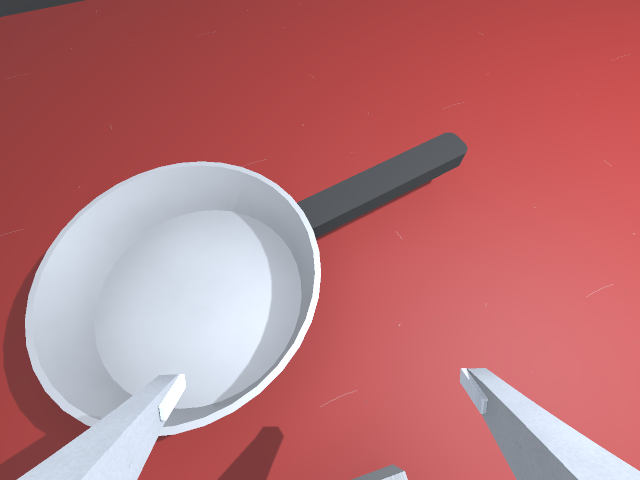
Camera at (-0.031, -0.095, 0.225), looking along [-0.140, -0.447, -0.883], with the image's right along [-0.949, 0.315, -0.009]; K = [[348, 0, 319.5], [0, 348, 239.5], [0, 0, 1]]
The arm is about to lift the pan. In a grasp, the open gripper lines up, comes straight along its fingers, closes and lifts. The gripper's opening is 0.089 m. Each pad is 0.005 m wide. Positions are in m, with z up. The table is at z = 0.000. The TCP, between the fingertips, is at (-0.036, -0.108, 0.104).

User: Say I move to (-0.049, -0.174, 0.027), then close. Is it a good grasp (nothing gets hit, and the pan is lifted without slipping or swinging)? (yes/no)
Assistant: no

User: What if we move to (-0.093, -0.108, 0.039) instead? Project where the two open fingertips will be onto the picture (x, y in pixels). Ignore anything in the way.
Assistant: (342, 356) and (515, 353)

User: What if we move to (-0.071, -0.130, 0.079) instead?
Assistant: (281, 305) and (486, 301)
